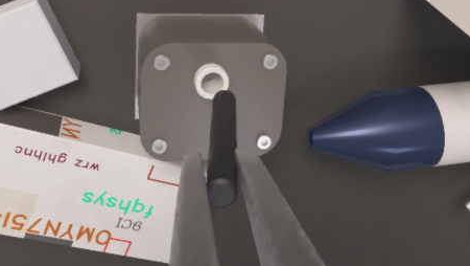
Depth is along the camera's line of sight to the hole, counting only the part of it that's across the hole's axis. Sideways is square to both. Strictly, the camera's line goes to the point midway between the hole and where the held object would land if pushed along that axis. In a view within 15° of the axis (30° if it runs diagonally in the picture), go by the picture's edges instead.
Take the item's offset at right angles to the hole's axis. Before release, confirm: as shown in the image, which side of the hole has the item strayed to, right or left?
Right
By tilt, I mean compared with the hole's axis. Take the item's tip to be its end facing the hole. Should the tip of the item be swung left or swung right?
It should be swung left.
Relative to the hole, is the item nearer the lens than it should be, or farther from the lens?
Farther
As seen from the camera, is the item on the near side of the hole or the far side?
far
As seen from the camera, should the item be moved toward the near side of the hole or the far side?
near
